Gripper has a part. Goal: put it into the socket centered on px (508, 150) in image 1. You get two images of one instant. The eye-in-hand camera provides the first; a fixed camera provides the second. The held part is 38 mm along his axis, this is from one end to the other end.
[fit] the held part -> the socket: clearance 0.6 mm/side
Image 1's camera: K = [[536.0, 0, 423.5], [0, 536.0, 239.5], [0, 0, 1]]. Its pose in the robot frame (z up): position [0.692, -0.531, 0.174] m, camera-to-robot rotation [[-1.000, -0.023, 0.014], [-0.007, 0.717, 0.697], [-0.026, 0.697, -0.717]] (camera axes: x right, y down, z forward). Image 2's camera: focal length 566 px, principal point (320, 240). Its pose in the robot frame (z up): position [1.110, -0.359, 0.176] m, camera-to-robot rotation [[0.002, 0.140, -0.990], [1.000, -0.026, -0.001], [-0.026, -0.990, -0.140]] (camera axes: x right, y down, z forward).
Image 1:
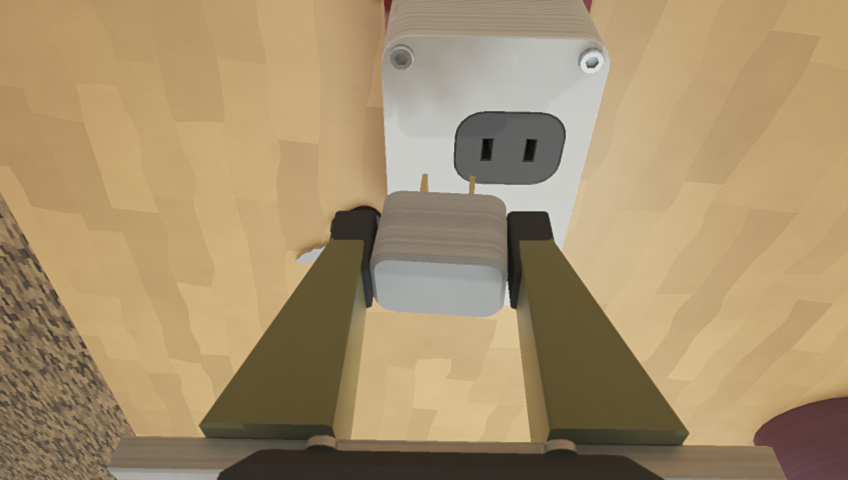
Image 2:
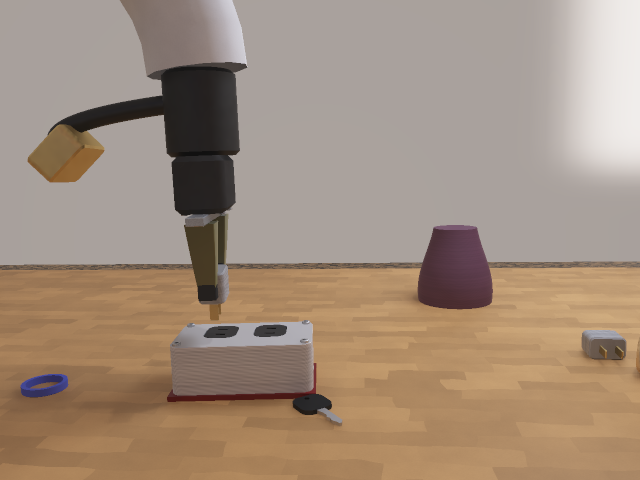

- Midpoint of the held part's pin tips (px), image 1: (448, 183)
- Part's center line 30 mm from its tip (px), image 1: (440, 262)
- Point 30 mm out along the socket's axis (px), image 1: (518, 217)
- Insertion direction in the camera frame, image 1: [0.03, -0.70, 0.72]
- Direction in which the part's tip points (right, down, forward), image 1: [0.10, -0.69, 0.71]
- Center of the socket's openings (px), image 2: (221, 331)
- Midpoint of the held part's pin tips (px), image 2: (215, 317)
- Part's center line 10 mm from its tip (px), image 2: (215, 304)
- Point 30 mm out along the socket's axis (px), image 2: (219, 295)
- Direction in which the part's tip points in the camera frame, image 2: [0.02, 0.98, 0.21]
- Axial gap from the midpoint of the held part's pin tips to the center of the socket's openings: 17 mm
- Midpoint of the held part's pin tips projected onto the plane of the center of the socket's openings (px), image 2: (217, 338)
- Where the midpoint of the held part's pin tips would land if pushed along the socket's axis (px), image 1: (448, 147)
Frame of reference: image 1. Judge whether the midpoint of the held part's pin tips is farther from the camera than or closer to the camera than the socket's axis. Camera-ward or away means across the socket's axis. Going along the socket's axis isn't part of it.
Closer
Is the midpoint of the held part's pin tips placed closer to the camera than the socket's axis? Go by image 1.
Yes
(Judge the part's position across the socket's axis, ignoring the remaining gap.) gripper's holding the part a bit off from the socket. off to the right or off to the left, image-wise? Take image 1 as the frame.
to the left
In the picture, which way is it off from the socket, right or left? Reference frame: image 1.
left
